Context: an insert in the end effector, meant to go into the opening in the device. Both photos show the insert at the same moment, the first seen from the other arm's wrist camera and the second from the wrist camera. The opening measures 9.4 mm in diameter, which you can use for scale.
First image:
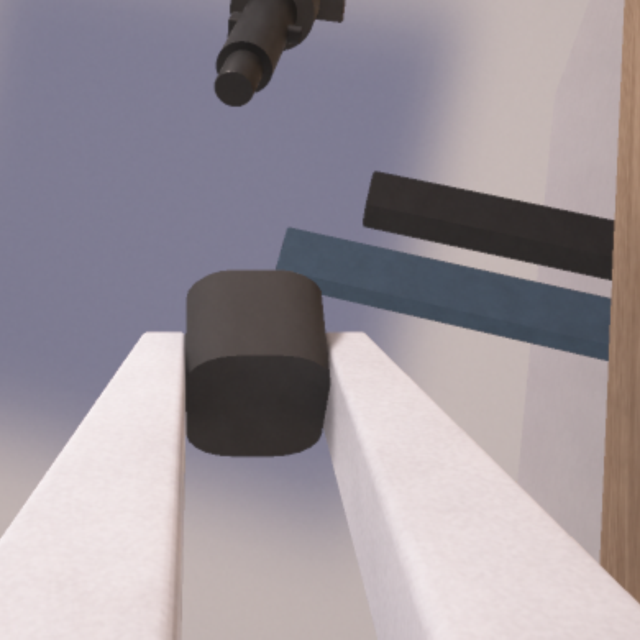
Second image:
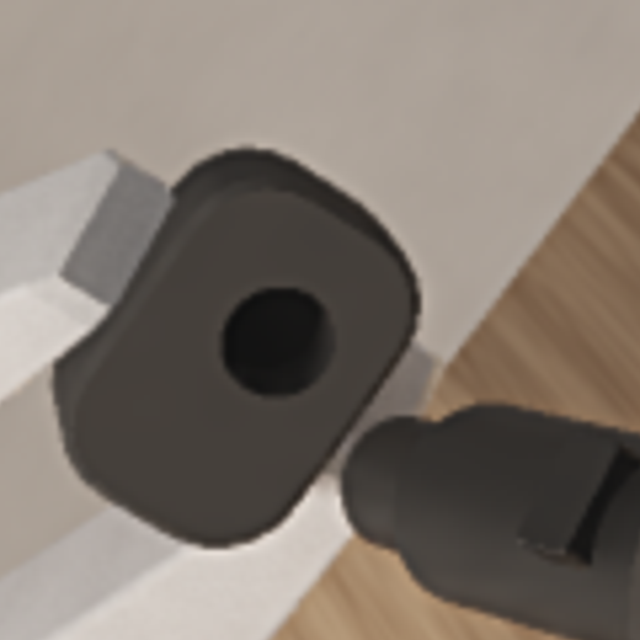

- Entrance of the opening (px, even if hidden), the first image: x=258, y=332
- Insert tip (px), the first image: x=233, y=89
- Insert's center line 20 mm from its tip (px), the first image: x=252, y=51
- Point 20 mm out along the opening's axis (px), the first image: x=253, y=238
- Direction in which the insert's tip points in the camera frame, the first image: [-0.25, 0.48, -0.84]
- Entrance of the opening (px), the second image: x=278, y=342
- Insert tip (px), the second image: x=396, y=481
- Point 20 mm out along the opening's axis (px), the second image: x=308, y=399
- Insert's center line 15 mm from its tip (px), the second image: x=517, y=513
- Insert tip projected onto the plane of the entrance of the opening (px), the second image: x=284, y=283
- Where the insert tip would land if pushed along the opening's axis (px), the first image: x=242, y=347
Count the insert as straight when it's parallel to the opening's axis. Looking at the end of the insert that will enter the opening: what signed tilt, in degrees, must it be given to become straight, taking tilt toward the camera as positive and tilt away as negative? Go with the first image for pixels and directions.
-17.3°
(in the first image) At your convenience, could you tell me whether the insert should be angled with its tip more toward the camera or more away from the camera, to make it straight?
Away
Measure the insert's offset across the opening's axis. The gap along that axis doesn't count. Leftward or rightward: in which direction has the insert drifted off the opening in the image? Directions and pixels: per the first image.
Leftward
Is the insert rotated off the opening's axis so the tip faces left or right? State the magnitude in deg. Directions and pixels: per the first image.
13.2° left
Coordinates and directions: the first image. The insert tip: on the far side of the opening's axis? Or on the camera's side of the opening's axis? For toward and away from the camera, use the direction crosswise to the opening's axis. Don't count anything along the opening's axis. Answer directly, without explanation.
Far side
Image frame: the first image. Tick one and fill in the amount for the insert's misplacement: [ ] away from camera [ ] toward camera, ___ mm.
Away from camera, 4.1 mm
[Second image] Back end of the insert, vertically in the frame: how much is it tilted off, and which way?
4.3°, up
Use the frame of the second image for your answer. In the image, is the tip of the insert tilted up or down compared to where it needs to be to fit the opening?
down
